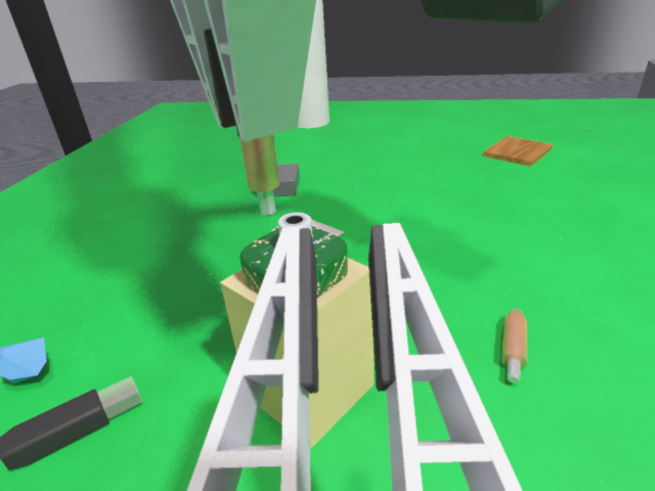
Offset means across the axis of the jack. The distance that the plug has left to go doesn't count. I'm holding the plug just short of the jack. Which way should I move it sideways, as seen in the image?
Right.
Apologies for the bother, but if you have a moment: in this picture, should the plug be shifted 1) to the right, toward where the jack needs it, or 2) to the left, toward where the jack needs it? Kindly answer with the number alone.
1
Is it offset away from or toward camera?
Away
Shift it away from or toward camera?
Toward
